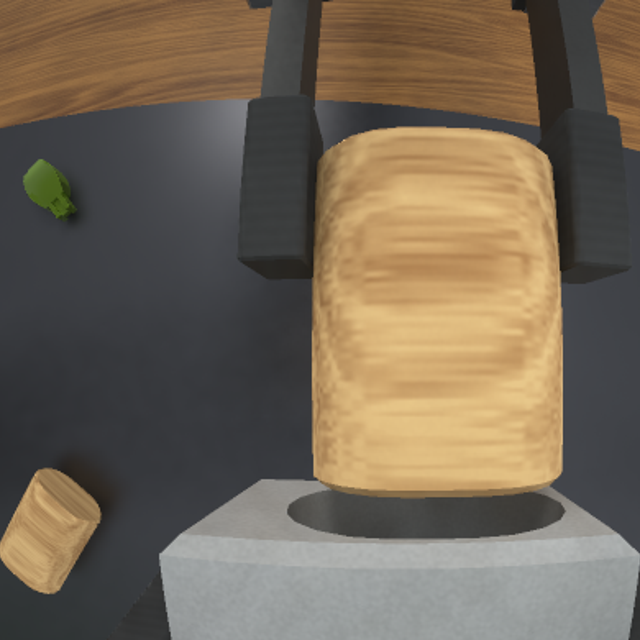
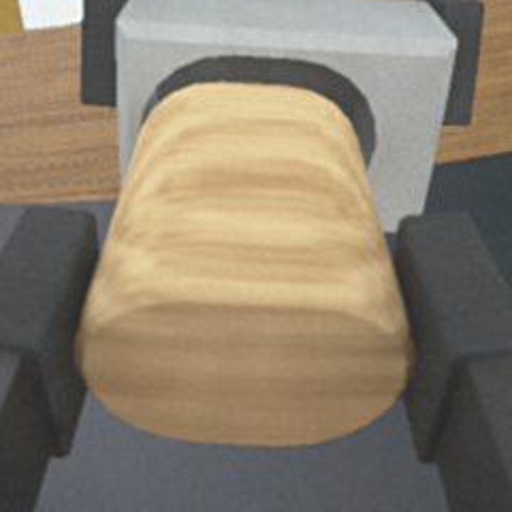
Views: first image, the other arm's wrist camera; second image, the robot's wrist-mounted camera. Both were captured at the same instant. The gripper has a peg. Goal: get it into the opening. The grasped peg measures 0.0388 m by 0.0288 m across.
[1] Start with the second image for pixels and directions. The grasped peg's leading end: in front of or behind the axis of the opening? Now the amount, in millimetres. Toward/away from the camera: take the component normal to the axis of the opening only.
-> Behind, 0.2 mm

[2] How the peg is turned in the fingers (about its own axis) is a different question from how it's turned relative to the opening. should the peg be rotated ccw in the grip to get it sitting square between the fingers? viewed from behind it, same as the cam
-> yes

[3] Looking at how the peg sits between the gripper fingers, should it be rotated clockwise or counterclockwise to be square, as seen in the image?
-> Counterclockwise

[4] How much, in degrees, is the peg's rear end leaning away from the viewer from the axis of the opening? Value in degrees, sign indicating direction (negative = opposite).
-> +0.1

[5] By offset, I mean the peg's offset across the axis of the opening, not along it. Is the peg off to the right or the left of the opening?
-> It's off to the left.

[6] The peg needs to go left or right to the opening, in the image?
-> Right
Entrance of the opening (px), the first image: (426, 506)
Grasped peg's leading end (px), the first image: (437, 478)
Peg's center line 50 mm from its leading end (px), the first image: (434, 171)
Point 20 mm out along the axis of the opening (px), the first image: (426, 378)
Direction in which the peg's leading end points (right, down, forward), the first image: [0.00, 1.00, 0.02]
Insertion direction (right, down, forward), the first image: [0.00, 1.00, 0.02]
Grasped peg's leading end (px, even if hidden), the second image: (248, 154)
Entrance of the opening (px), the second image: (258, 141)
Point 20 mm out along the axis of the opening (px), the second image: (258, 204)
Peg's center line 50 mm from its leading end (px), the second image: (244, 377)
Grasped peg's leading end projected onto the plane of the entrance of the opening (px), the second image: (248, 142)
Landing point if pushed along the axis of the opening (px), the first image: (437, 505)

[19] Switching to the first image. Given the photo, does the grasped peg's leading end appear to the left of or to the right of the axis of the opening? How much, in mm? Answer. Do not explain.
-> Right, 1.7 mm

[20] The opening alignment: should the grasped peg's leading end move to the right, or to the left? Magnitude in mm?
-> Left, 1.7 mm
